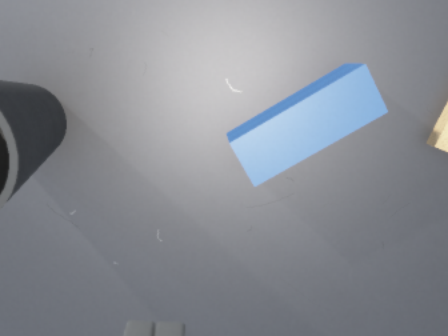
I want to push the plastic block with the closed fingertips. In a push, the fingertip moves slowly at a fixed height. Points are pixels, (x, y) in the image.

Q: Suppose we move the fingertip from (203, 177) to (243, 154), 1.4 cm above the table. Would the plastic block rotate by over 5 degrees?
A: No.
